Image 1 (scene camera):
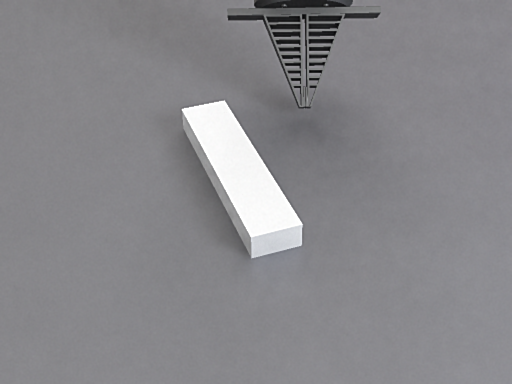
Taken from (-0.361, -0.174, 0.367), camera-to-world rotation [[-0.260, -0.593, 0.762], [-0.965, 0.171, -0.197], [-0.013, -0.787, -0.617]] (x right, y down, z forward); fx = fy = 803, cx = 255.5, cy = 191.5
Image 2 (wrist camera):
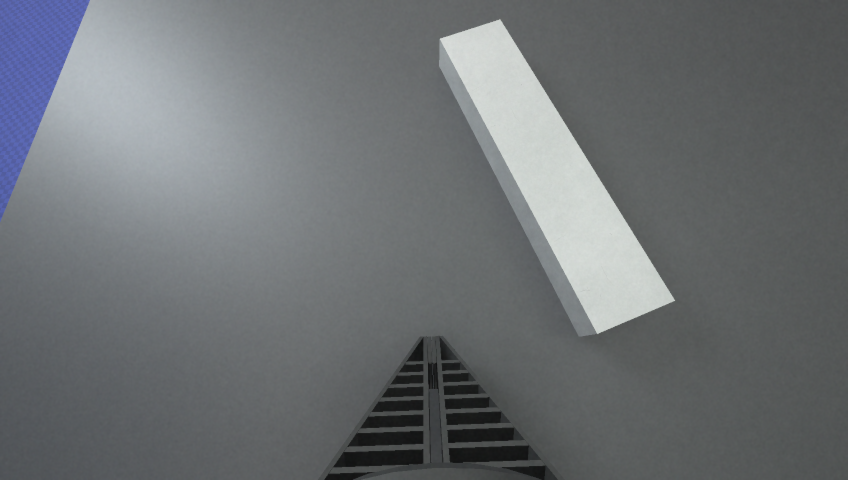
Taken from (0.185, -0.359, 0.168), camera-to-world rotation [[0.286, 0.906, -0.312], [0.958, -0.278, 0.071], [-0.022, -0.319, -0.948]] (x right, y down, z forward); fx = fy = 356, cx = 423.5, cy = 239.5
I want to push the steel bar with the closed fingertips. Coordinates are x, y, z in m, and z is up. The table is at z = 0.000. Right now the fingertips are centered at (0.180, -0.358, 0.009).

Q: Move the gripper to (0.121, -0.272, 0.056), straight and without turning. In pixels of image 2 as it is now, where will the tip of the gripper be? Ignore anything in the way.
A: (603, 117)

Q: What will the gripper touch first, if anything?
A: Nothing

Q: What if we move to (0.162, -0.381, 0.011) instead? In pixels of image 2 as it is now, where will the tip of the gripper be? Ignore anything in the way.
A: (367, 322)

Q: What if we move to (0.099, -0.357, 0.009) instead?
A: (386, 185)

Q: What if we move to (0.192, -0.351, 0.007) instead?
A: (455, 372)

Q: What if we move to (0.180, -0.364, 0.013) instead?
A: (417, 353)
